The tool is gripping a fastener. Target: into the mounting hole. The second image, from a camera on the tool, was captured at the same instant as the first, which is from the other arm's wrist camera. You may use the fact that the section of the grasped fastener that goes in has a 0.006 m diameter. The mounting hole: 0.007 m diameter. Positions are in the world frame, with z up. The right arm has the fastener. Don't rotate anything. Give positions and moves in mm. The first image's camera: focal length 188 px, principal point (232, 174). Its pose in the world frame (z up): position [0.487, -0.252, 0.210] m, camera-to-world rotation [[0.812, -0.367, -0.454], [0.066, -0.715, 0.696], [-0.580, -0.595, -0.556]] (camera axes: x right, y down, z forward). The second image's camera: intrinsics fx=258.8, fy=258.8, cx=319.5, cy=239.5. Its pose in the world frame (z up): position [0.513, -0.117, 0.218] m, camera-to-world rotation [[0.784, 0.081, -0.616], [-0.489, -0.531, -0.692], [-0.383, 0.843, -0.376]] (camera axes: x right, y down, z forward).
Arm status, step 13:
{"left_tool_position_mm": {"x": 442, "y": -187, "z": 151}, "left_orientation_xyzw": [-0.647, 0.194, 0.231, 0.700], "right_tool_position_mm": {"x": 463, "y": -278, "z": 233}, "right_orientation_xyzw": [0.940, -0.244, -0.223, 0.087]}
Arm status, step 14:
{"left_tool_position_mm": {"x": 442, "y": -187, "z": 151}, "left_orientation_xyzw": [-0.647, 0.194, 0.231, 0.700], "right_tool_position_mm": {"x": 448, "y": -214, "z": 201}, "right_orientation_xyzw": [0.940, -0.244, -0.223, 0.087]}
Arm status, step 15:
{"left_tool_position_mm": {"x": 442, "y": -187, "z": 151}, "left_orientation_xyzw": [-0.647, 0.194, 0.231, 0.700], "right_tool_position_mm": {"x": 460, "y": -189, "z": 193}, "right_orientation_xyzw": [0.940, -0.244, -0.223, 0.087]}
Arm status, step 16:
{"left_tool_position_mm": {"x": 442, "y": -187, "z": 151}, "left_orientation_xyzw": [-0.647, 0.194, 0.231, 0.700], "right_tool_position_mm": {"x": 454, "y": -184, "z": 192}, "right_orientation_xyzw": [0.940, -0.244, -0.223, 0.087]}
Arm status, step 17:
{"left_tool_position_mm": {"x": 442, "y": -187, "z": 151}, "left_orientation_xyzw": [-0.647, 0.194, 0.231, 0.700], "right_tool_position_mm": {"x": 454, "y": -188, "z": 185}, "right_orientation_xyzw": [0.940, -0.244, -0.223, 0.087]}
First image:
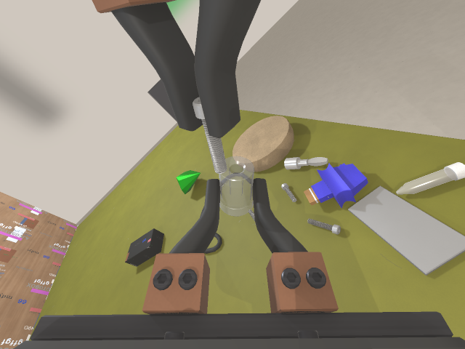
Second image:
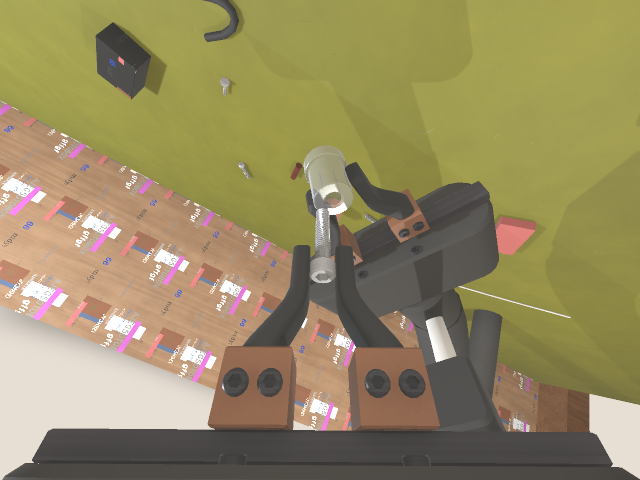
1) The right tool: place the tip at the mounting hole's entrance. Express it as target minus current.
{"x": 5, "y": 3, "z": -5}

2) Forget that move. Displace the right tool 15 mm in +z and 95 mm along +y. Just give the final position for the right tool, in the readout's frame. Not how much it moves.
{"x": 454, "y": -93, "z": 200}
